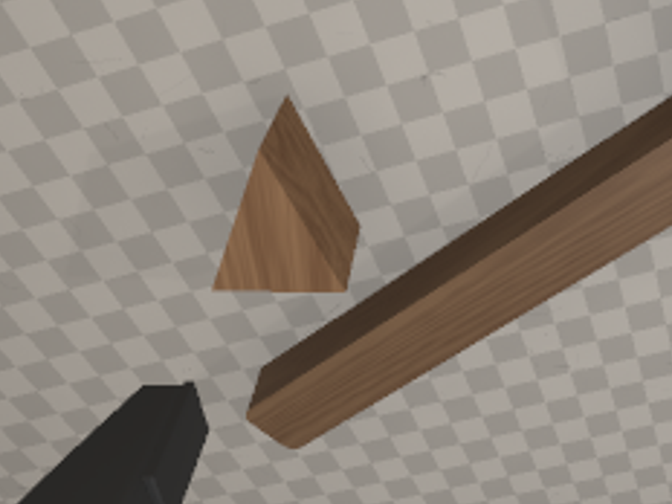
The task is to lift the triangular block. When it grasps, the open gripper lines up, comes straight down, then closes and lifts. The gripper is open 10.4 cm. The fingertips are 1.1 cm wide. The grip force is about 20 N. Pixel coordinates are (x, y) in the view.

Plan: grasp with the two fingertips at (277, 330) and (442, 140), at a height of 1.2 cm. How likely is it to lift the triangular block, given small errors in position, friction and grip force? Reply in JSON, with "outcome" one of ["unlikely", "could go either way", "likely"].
{"outcome": "could go either way"}
